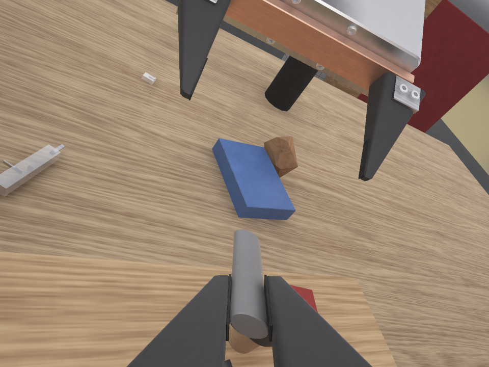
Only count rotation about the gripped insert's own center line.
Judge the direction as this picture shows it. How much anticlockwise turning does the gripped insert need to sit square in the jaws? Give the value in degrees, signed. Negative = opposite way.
+32

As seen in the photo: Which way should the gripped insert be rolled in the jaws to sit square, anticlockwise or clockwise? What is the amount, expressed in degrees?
anticlockwise, 32 deg
